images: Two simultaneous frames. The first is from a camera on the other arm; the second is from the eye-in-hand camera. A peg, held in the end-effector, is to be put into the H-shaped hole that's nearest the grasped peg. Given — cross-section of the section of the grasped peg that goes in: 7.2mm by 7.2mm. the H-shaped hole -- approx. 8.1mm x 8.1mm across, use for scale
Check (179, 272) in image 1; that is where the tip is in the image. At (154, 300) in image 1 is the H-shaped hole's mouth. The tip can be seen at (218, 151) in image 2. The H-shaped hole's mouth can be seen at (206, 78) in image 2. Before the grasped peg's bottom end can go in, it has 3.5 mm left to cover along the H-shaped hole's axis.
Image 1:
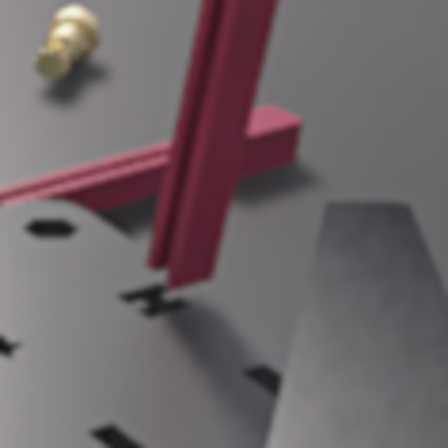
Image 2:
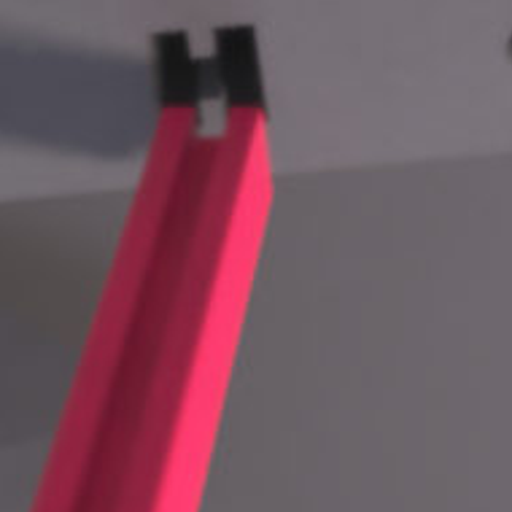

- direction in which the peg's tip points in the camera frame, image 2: [0.00, -0.65, 0.76]
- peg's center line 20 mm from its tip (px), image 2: (175, 303)
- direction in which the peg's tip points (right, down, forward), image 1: [-0.27, 0.85, 0.46]

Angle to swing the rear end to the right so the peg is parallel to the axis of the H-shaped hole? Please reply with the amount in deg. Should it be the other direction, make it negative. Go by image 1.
-5.1
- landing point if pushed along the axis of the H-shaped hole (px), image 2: (217, 128)

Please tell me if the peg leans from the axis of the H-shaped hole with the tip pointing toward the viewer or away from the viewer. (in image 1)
away
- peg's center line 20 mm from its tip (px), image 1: (204, 158)

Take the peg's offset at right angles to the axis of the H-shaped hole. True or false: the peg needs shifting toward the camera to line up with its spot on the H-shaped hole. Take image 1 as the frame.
True

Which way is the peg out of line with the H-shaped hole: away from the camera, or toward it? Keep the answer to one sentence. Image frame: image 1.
It is out of line away from the camera.
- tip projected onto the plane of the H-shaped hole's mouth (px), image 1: (177, 292)
